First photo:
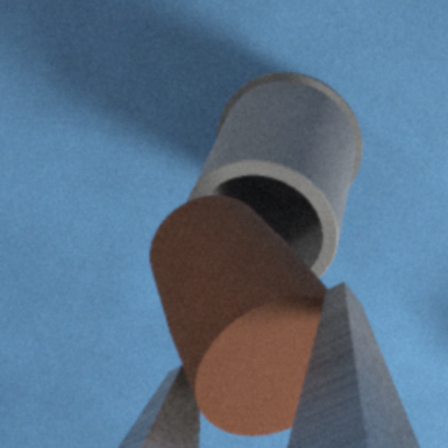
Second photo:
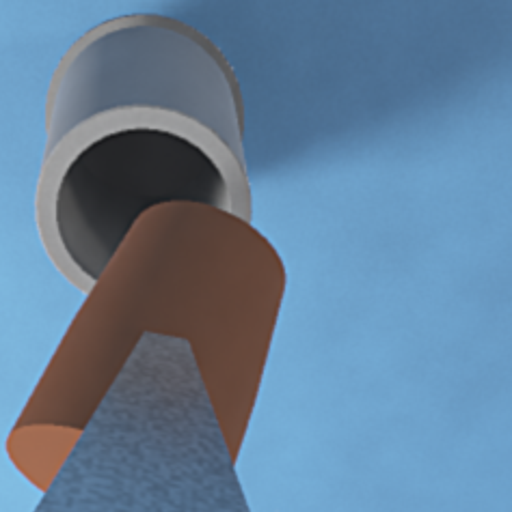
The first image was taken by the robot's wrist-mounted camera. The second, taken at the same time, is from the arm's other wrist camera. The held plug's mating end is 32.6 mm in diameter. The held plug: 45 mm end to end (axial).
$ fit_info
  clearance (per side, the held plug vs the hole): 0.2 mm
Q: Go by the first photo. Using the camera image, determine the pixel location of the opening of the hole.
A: [260, 233]
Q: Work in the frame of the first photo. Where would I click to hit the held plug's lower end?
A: [208, 250]
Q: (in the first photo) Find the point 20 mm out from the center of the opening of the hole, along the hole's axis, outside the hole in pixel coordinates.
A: [245, 279]
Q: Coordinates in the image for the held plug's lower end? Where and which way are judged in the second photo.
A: [207, 262]
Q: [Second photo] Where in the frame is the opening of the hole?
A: [143, 217]
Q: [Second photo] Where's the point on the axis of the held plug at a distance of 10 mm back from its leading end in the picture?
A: [187, 307]
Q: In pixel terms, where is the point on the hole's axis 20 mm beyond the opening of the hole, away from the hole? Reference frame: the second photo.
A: [143, 268]
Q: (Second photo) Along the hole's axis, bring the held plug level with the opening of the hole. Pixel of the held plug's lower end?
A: [203, 211]
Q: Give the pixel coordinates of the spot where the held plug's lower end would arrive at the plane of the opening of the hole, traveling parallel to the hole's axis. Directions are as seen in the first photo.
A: [226, 206]
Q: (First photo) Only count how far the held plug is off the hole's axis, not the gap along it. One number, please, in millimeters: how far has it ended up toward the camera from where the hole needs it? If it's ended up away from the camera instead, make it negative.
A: +4 mm
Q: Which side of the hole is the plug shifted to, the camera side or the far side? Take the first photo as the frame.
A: The camera side, 4 mm.
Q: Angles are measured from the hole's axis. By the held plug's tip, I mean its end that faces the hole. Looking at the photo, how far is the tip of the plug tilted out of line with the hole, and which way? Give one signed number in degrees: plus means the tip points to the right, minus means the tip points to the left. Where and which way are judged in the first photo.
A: -29°
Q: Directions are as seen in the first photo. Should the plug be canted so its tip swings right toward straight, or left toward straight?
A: Right
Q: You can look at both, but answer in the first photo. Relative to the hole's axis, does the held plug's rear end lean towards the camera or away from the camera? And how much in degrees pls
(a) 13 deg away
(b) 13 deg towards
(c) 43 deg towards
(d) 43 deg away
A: b
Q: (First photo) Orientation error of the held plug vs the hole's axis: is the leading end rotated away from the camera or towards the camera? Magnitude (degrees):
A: 13 deg away
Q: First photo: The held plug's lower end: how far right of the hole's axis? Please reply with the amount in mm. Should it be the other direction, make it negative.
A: -10
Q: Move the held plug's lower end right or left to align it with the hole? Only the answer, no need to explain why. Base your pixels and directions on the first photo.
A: right
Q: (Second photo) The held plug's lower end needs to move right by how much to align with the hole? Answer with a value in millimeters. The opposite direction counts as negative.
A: -11
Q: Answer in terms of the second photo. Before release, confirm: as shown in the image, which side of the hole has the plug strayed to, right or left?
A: Right
